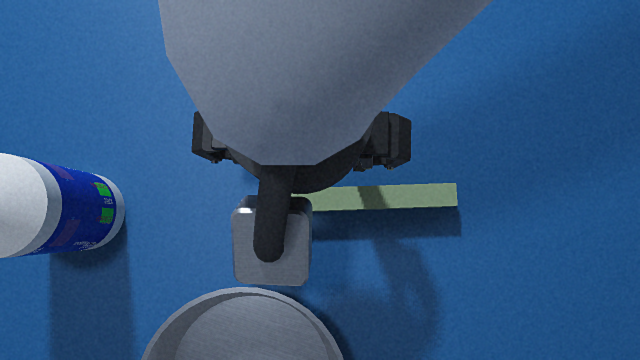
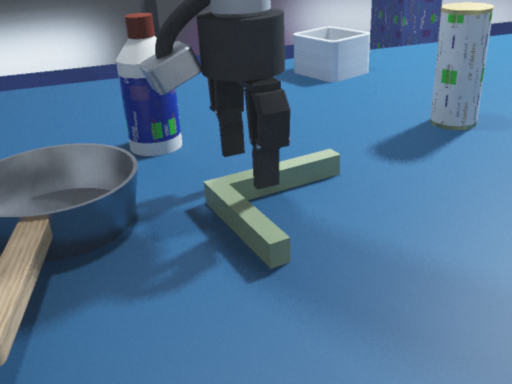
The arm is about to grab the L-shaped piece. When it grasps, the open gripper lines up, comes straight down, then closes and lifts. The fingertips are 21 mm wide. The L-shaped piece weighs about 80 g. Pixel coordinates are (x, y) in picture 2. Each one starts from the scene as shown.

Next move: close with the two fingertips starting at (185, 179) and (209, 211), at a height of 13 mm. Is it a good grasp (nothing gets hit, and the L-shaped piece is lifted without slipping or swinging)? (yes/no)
no

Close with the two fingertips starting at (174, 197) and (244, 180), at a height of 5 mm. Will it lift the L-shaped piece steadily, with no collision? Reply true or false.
false

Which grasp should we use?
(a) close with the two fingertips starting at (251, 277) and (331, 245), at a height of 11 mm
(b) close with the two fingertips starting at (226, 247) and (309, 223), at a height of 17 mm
(b)
